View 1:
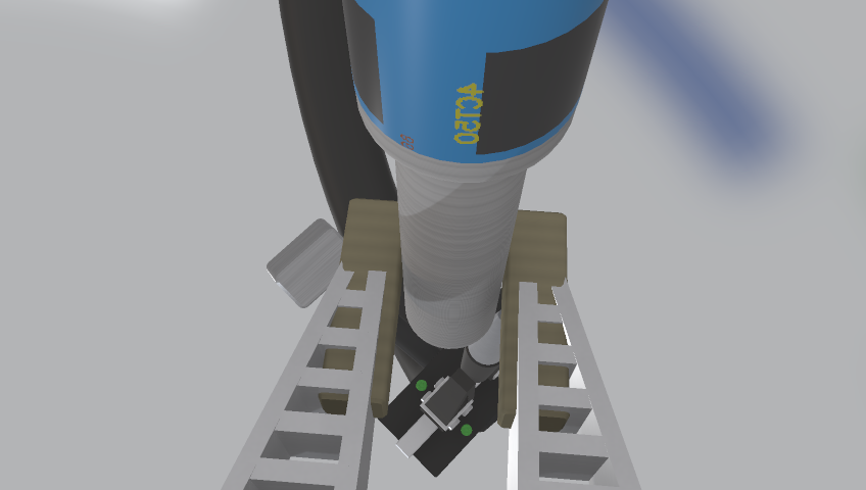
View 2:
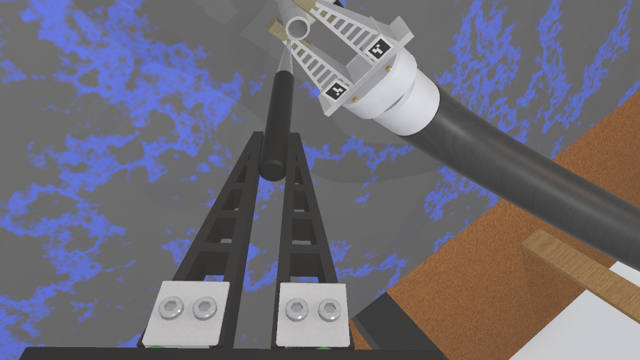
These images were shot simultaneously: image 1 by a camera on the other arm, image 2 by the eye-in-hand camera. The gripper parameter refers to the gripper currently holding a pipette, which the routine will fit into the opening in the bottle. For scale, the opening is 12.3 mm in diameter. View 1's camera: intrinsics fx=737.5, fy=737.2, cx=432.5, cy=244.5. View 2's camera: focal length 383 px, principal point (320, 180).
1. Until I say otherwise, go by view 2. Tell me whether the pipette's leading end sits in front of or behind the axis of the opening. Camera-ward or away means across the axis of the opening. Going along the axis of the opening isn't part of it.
behind
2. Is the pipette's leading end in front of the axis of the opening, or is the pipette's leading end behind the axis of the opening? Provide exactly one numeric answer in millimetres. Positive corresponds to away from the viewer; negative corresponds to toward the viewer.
+5
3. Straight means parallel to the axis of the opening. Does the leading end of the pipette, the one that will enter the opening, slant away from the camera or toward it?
away
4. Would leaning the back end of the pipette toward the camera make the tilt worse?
Yes
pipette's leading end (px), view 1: (503, 314)
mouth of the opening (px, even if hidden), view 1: (450, 306)
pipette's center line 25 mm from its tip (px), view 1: (494, 331)
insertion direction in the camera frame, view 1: [0.01, -0.46, -0.89]
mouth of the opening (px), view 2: (297, 29)
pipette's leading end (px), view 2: (288, 41)
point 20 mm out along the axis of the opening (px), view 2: (303, 46)
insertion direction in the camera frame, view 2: [-0.20, -0.75, 0.63]
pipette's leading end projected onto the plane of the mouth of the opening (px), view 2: (288, 40)
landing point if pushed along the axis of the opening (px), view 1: (504, 312)
